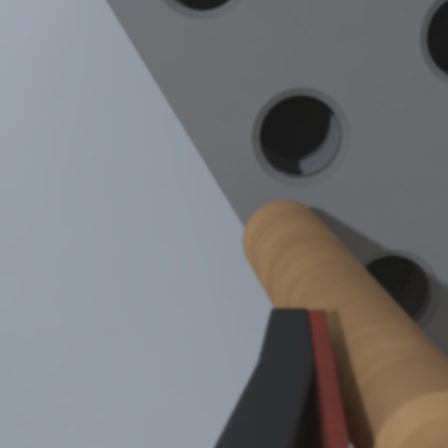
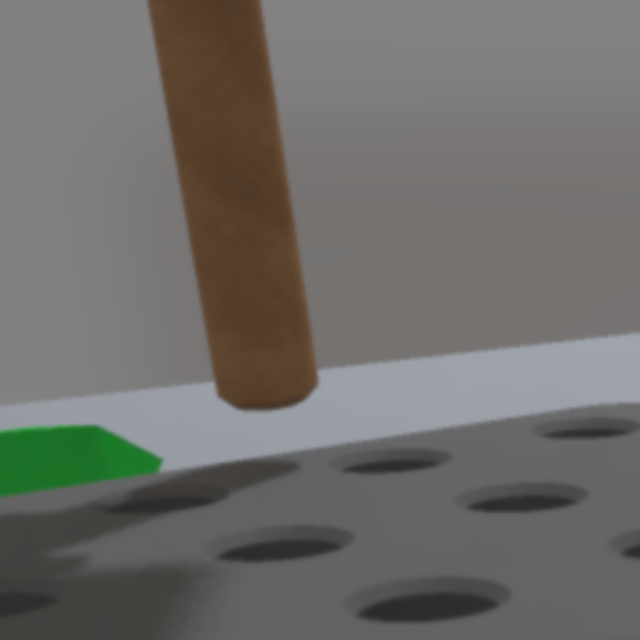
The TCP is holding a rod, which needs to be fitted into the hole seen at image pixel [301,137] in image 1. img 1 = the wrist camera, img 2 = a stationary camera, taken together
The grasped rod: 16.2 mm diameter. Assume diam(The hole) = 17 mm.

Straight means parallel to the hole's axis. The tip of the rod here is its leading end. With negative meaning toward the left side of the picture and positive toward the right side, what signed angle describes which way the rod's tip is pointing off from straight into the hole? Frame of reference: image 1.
-8.1°

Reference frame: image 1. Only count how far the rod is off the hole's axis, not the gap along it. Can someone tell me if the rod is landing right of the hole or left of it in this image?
It's landing left of it.

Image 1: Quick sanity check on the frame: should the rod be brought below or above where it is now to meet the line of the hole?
Above

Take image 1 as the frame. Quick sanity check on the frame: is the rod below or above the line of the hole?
Below

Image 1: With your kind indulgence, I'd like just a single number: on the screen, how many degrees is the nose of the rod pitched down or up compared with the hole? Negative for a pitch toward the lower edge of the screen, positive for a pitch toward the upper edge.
+2.8°

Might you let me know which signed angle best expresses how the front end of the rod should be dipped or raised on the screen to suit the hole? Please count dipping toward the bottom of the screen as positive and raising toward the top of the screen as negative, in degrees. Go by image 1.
+2.8°

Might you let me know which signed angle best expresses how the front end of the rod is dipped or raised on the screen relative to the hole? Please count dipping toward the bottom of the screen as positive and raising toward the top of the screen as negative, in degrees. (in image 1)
-2.8°
